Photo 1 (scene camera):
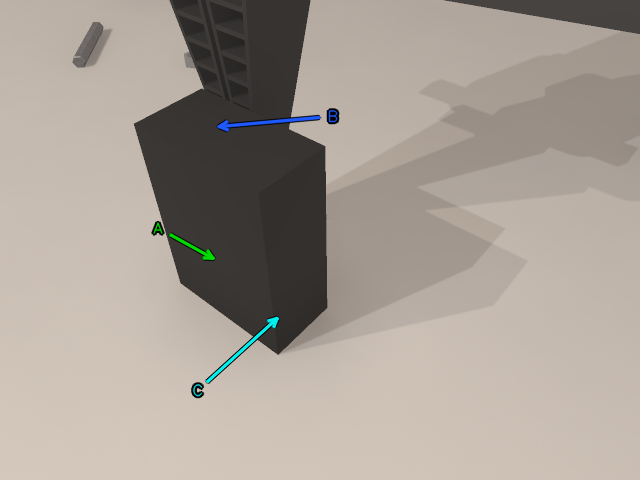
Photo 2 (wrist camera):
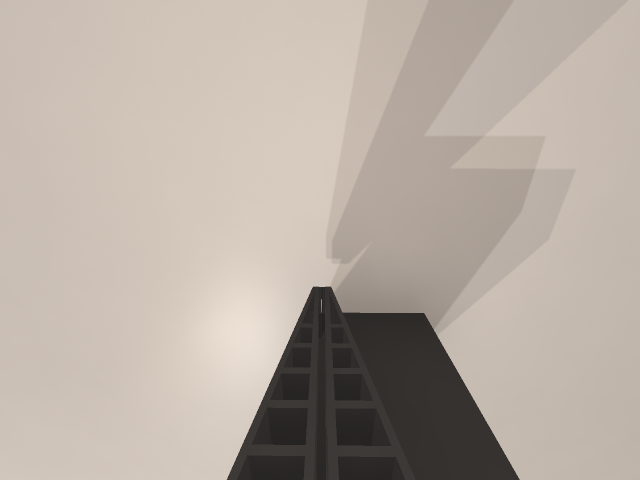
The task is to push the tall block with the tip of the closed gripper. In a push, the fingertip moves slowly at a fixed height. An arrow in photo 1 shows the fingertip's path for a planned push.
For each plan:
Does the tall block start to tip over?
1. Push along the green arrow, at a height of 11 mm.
No.
